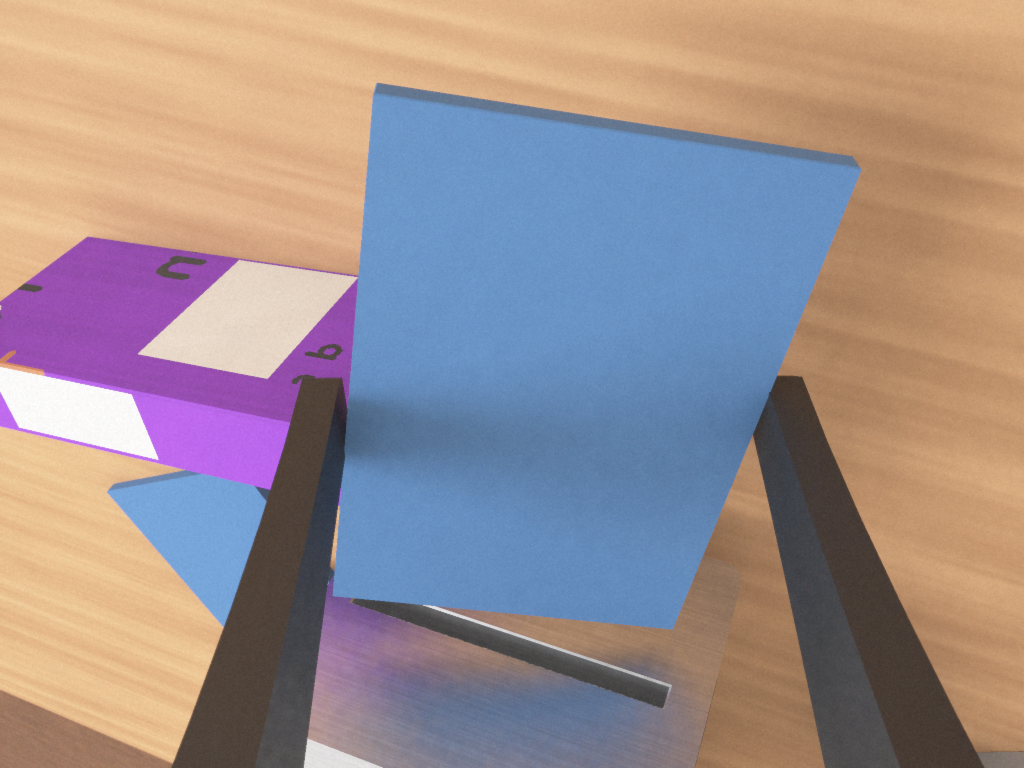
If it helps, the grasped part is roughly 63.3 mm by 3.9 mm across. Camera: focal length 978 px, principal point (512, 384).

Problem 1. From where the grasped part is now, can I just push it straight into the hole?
No. Tilt the grasped part's rear end 8 degrees to the left and 3 degrees nearer to the camera, pivoting on its leading end. Roll it 21 degrees clockwise, as seen from its rear end. Then guide it straight in.
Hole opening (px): (505, 642)
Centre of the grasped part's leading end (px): (505, 605)
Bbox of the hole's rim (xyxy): [351, 583, 669, 707]
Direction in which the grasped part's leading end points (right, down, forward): [-0.16, 0.78, 0.60]
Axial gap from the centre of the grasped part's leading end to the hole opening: 12 mm
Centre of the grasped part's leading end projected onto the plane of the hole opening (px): (504, 643)
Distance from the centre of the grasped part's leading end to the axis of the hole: 0 mm
